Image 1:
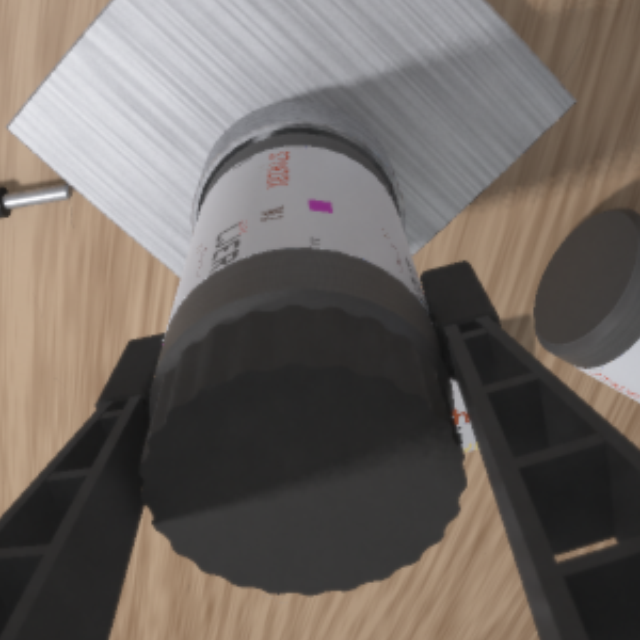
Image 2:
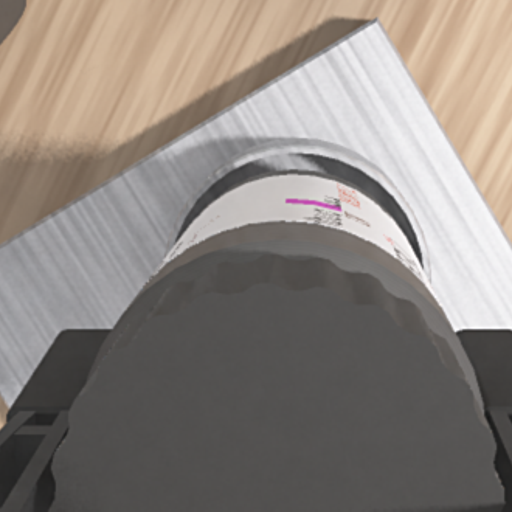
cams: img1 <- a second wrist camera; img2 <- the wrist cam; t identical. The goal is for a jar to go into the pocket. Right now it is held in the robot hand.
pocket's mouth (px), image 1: (298, 225)
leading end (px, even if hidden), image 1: (298, 223)
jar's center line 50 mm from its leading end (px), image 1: (300, 363)
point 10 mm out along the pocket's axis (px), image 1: (298, 246)
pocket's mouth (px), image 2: (296, 279)
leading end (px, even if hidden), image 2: (295, 288)
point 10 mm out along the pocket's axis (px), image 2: (295, 294)
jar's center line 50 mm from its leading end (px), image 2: (286, 393)
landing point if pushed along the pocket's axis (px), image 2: (295, 286)
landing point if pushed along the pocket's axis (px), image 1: (298, 220)

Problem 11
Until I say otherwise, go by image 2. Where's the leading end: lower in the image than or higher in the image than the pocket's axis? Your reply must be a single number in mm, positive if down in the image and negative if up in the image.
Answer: 1.1

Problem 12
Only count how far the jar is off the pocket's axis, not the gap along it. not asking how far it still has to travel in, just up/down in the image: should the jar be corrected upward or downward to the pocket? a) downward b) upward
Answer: b
